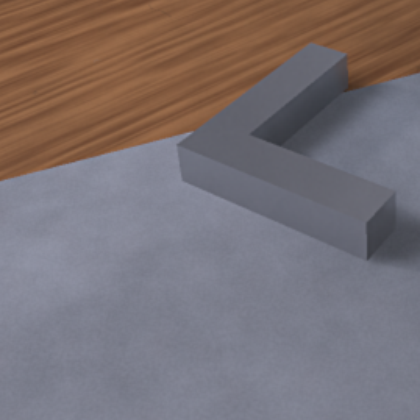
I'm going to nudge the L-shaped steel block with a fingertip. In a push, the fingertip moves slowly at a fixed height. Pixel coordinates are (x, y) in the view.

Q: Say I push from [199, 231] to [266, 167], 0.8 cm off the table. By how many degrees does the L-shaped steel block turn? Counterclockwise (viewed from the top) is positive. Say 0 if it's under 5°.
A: 0
